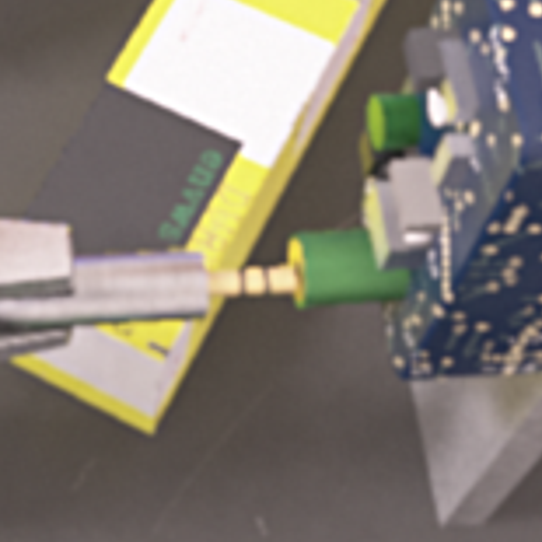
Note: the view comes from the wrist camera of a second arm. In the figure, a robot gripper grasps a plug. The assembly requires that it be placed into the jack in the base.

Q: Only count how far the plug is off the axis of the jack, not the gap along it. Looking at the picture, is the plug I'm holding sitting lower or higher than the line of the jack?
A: lower
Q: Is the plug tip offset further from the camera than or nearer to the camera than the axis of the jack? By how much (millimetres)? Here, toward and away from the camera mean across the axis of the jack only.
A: Can't tell exactly from this view: somewhere between 7.0 mm nearer and 5.0 mm further. I'd look again from closer, or from another side.
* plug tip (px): (295, 279)
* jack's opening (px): (297, 270)
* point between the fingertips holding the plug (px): (71, 288)
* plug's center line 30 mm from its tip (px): (94, 290)
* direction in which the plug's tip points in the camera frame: [1.00, -0.05, 0.05]
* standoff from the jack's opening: 0.2 mm
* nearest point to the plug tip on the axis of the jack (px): (296, 270)
